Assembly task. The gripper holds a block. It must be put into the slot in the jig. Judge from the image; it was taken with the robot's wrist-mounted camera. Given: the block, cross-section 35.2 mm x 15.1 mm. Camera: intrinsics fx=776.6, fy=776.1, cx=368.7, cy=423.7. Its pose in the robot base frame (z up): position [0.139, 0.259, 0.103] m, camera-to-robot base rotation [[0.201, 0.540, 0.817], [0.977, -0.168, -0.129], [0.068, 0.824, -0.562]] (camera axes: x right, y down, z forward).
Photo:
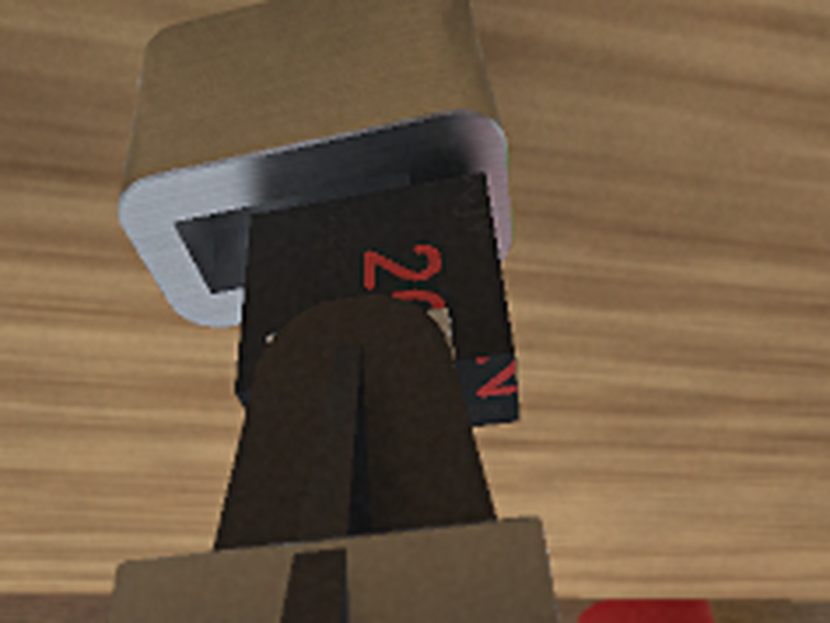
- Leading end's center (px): (375, 231)
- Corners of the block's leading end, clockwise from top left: (250, 213), (485, 171), (492, 247), (280, 282)
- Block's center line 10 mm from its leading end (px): (377, 277)
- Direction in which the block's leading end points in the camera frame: [-0.02, -0.83, 0.56]
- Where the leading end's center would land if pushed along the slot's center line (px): (374, 226)
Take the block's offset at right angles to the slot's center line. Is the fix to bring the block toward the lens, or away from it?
Away from the lens, 1 mm.
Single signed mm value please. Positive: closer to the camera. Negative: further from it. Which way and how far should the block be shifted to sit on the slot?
-1
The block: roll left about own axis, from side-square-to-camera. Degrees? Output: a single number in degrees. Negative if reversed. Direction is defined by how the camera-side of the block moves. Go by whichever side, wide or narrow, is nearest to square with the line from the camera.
+9
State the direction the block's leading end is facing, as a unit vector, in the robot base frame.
[0.00, 0.04, -1.00]
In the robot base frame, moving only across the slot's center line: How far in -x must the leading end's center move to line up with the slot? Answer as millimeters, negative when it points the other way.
+1
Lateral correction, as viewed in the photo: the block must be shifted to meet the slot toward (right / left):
Left
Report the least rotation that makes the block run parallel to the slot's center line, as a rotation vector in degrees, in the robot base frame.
[-3, 0, 0]
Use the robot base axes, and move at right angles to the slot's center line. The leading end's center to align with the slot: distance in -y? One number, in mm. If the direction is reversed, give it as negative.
+11
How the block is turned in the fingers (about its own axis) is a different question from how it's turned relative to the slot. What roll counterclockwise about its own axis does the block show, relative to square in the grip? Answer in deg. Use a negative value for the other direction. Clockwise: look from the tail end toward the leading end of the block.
0
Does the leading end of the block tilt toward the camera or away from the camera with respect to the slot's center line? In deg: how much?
0 degrees
